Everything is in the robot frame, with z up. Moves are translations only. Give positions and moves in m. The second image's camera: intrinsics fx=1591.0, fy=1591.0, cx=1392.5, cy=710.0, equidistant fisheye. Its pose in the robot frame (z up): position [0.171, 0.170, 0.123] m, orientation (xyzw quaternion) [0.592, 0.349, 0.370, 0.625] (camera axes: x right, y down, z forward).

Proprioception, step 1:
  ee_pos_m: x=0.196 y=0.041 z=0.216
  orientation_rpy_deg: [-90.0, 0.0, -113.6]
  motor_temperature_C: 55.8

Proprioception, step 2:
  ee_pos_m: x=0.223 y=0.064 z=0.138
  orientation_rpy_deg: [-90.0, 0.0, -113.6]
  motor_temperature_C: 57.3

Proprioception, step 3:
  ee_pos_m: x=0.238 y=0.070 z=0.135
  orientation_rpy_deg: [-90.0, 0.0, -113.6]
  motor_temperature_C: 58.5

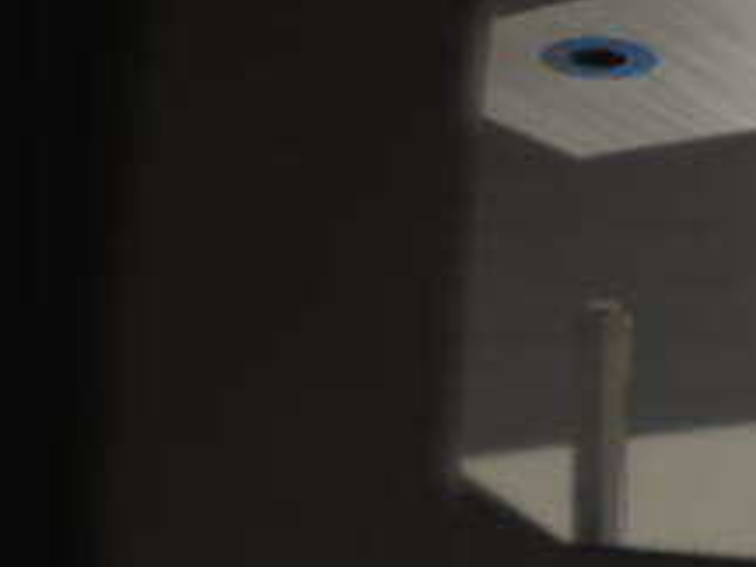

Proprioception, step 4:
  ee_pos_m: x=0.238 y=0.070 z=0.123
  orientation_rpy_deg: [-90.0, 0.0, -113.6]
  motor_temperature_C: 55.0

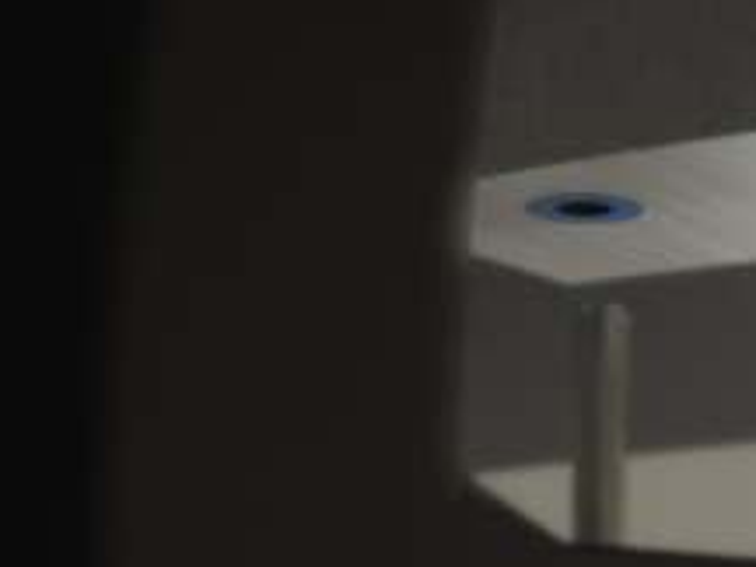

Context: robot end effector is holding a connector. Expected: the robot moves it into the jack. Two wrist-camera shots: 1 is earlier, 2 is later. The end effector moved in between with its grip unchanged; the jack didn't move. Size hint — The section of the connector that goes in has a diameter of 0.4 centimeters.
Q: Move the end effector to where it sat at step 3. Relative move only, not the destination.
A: x=0.000 y=0.000 z=0.012
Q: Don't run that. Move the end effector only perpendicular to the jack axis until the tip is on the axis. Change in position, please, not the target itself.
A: x=-0.002 y=0.000 z=0.000
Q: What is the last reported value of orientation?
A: [-90.0, 0.0, -113.6]
